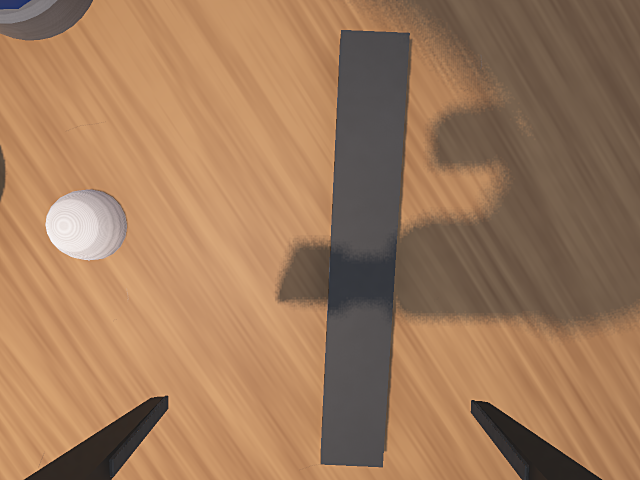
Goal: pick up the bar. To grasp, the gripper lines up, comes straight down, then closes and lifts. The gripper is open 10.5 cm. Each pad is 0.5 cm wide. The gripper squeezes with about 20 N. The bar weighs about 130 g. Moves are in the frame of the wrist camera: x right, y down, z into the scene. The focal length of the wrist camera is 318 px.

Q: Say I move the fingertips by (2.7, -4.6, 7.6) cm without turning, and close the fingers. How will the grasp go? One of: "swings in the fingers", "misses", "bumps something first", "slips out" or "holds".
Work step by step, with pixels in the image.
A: Open fingertips: (275, 258) and (454, 260)
Their height above the table: 1.7 cm
Way in: clear.
Between the pads: nothing. They close 0.4 cm short of it.
Answer: misses

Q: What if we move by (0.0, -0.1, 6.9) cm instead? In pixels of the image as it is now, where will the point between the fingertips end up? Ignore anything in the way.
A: (319, 338)

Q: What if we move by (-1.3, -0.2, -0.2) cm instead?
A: (281, 401)

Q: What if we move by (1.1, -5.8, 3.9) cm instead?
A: (343, 237)

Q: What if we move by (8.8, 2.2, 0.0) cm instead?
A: (572, 466)

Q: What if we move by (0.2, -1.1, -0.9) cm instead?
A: (324, 382)

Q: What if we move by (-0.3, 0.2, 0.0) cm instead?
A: (311, 410)

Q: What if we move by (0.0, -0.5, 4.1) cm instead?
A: (319, 348)
